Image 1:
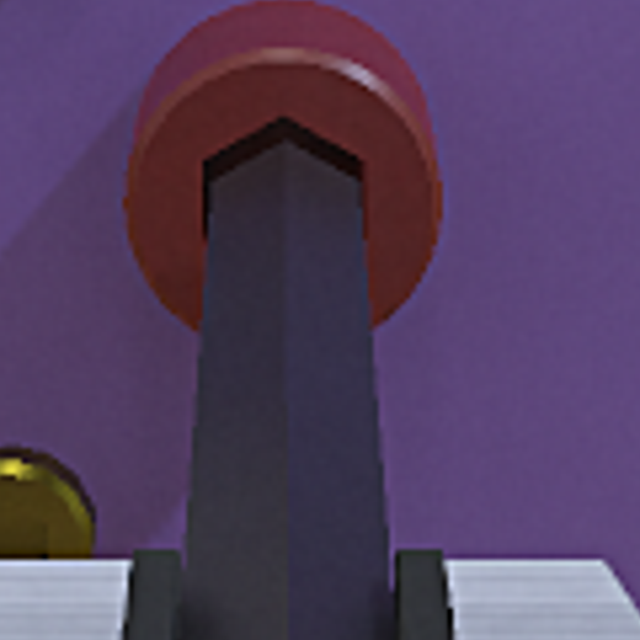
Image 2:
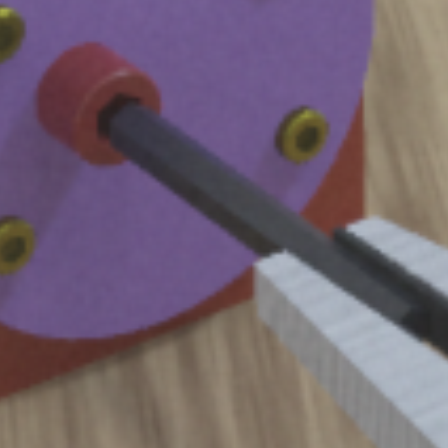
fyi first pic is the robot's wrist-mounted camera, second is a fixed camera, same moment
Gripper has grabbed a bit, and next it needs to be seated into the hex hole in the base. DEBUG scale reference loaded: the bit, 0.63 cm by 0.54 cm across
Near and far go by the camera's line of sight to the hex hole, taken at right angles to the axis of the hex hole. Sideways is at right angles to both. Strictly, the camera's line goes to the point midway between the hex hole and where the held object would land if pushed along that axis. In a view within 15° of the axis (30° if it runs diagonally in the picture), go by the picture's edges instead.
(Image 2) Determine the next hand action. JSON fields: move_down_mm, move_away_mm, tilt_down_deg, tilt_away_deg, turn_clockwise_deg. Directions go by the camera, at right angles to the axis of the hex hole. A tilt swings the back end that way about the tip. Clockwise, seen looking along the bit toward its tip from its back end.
{"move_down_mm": 0.1, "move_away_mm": -0.1, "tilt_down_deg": 0, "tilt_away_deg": -1, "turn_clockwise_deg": 0}
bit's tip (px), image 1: (285, 219)
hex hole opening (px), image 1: (283, 206)
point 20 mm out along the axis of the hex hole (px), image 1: (282, 395)
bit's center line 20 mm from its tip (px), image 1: (286, 421)
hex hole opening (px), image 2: (119, 120)
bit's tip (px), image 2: (128, 125)
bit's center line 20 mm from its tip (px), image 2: (228, 198)
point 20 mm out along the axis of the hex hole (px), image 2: (218, 191)
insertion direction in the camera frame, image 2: [-0.60, -0.30, 0.74]
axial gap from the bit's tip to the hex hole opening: 1.6 mm
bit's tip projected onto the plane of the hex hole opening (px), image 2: (120, 119)
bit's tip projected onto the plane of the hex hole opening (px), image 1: (285, 206)
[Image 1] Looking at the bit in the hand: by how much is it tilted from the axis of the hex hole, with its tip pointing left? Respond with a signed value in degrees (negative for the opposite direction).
0
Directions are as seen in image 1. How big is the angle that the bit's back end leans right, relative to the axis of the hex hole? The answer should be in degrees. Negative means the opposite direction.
0
